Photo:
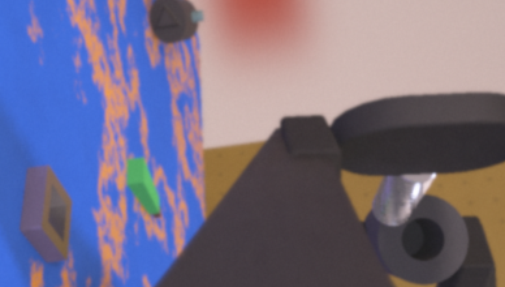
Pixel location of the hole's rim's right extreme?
[444, 239]

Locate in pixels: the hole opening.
[423, 239]

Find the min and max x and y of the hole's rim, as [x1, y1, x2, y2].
[401, 217, 444, 260]

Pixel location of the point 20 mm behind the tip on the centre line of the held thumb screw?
[409, 174]

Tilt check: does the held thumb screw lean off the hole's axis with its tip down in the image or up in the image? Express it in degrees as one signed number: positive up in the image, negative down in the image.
-16

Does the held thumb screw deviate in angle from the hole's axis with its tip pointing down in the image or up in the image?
down

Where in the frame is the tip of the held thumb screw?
[391, 208]

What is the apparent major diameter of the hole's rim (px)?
44

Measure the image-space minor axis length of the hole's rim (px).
42

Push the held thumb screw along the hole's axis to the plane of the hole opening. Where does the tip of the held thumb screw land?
[388, 208]

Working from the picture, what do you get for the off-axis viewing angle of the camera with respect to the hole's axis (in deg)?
13

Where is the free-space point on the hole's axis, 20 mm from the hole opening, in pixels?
[449, 242]

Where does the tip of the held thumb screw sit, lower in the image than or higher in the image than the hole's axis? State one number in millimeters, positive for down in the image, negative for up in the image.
-6

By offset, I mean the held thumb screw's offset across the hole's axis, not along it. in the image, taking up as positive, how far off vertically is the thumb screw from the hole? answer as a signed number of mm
+6 mm

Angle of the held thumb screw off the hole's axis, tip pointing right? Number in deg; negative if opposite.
1

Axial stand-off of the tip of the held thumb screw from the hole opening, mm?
Hard to tell when looking along the axis: roughly 0 to 16 mm. A side view would settle it.

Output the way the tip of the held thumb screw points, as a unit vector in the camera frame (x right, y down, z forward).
[0.04, 0.36, 0.93]

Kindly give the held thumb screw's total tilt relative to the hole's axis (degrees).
16
